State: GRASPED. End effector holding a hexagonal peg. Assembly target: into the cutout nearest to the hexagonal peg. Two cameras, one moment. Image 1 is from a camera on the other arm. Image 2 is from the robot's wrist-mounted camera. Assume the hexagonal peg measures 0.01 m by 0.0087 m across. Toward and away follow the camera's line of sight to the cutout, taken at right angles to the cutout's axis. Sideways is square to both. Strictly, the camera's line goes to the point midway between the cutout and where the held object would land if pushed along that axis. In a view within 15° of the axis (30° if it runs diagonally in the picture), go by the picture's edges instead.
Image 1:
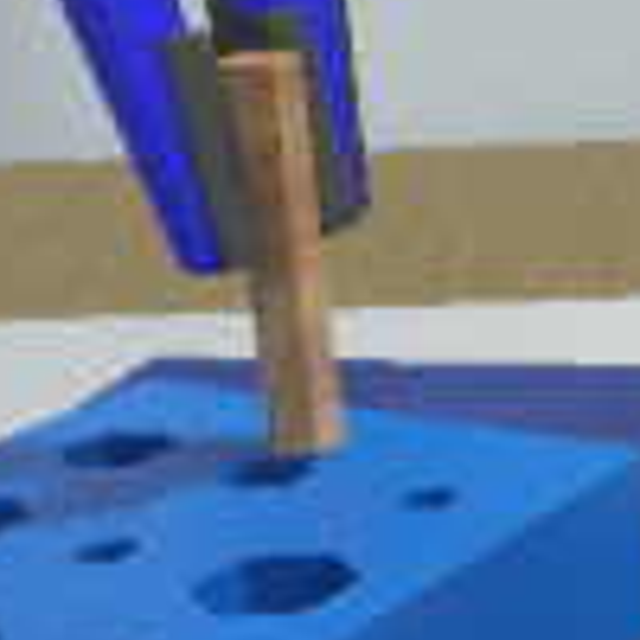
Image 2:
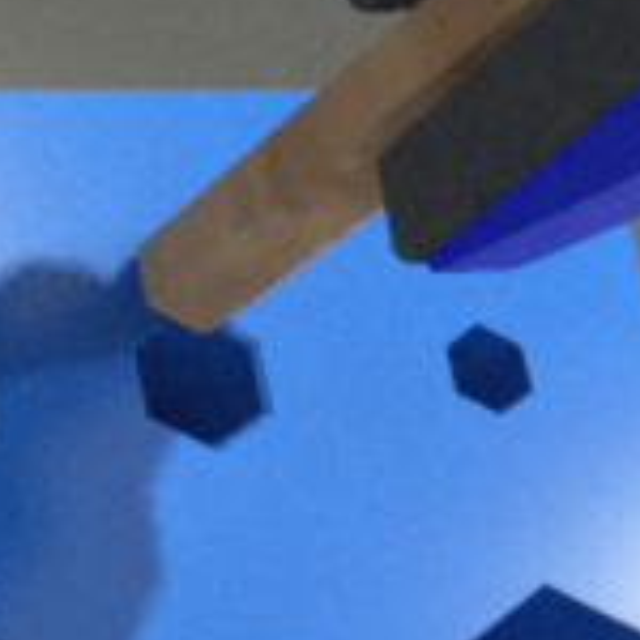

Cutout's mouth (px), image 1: (266, 473)
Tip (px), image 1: (307, 443)
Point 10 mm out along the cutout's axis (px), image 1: (256, 399)
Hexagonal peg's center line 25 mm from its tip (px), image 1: (284, 259)
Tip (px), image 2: (192, 276)
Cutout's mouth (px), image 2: (202, 377)
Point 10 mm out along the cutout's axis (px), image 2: (285, 321)
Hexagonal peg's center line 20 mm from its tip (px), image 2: (368, 137)
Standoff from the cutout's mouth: 0.13 cm
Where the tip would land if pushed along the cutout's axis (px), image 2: (182, 283)
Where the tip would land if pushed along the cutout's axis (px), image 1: (308, 453)
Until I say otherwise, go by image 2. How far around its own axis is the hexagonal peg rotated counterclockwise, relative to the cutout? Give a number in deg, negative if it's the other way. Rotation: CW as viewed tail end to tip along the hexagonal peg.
-2
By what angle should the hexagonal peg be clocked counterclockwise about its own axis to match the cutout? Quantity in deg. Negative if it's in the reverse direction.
2
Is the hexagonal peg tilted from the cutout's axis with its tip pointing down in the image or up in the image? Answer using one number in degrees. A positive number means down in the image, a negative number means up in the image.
0
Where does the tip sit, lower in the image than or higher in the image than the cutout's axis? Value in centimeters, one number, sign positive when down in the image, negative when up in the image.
-0.69
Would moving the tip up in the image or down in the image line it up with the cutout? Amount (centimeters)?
0.69 cm down
